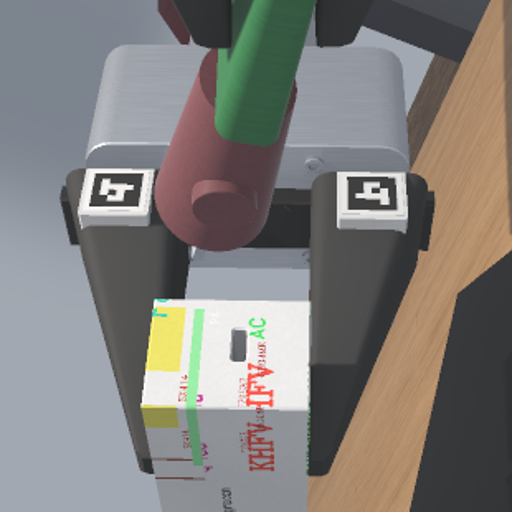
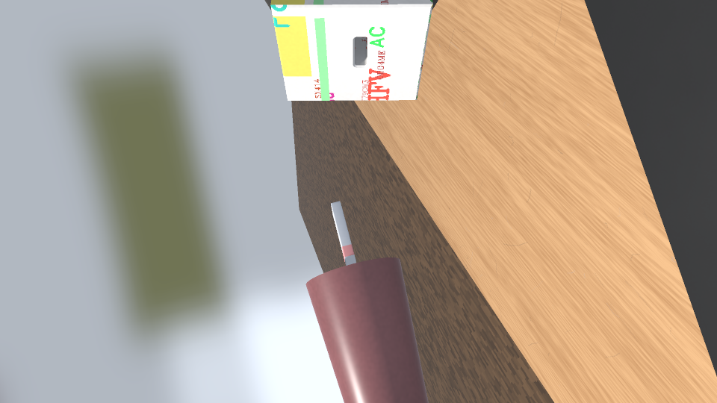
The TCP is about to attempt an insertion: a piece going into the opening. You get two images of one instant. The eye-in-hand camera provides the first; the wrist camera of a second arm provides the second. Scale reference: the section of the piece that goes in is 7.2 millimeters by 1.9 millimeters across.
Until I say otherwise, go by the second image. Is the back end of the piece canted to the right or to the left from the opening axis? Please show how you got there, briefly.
Tip at (336, 207)
30 mm back along its center line: (376, 361)
If it were straight, that would be at (333, 363)
The difference has a component of 43.0 px to the right
At about 5.77 px/mm, that's 43.0 / 5.77 = 7.5 mm
Its back end leans asin(7.5 / 30) = 14° that way, so its tip points to the left
=> Right
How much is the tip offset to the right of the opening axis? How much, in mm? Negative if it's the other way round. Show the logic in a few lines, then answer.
Tip at (336, 207), opening at (361, 52)
Gap along the axis ≈ 36.2 mm
Pushed straight in, it lands at (338, 76)
Its miss has a component of 22.8 px to the left
Scale that way ≈ 4.29 px/mm
Offset = 22.8 / 4.29 = 5.3 mm
=> -5.3
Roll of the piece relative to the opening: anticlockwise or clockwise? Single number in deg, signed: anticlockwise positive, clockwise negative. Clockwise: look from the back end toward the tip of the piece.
2
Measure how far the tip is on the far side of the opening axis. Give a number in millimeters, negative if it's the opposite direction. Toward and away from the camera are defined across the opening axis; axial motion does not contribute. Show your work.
The second image: tip at (336, 207), opening at (361, 52)
The first image: tip at (198, 242), opening at (239, 344)
Let g be the gap along the axis, d the offset away from the second image's camera, and s the offset to the right in the second image
s ≈ -5.3 mm
In the second image it looks 29.3 mm out along the axis: 0.67 g + 0.75 d + 0.03 s = 29.3
In the first image it looks 17.8 mm out along the axis: 0.63 g - 0.77 d - 0.08 s = 17.8
Solving: g = 36.1 mm, d = 7.0 mm
=> 7.0
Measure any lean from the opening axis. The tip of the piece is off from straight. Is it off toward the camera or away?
toward
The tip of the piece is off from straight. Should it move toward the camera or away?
away
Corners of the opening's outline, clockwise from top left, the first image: (233, 328), (247, 328), (245, 360), (231, 360)
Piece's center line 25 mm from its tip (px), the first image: (225, 154)
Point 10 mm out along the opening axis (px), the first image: (237, 312)
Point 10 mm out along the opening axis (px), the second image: (361, 85)
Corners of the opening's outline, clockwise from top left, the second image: (354, 38), (367, 38), (367, 66), (354, 66)
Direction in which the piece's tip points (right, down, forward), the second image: [-0.25, -0.92, 0.31]
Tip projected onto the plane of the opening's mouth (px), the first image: (211, 371)
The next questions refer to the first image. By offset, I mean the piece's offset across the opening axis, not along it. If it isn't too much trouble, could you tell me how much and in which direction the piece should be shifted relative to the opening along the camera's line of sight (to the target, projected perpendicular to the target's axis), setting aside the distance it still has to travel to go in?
6.4 mm away from the camera
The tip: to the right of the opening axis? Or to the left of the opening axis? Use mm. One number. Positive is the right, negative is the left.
-6.2
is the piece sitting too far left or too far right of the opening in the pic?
too far left
